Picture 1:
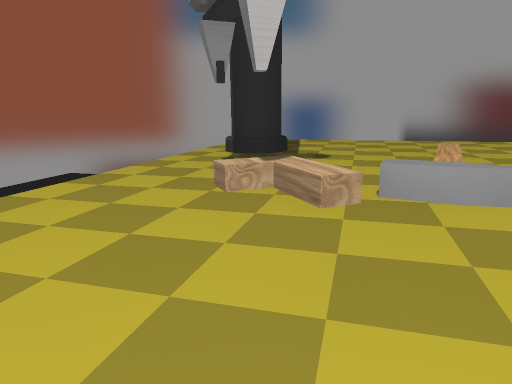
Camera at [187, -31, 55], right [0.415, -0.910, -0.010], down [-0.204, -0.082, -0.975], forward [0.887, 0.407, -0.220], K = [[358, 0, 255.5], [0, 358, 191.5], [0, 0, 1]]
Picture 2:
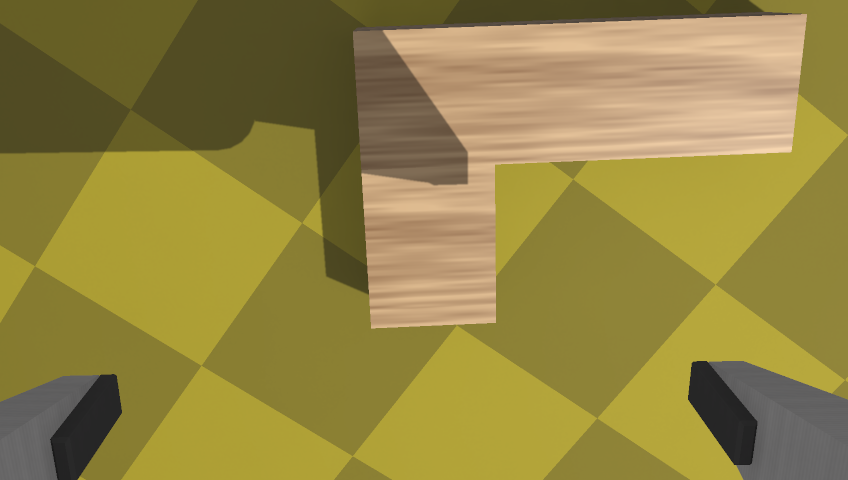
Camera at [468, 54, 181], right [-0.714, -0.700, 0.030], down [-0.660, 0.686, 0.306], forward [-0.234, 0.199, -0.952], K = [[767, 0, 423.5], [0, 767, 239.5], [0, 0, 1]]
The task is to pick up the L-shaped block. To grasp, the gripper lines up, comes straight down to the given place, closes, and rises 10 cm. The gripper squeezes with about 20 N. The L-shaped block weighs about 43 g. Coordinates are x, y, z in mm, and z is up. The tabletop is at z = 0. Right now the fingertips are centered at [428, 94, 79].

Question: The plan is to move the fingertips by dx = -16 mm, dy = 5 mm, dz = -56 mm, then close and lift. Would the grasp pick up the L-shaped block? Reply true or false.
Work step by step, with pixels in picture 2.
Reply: Open fingertips: [250, 327] and [626, 319]
Their height above the table: 22 mm
Way in: clear.
Between the pads: nothing. They close 3 mm short of it.
Answer: false

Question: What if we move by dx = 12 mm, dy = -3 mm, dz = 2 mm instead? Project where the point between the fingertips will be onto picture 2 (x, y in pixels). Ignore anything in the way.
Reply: [361, 331]

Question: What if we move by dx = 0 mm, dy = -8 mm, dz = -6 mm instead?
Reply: [443, 331]
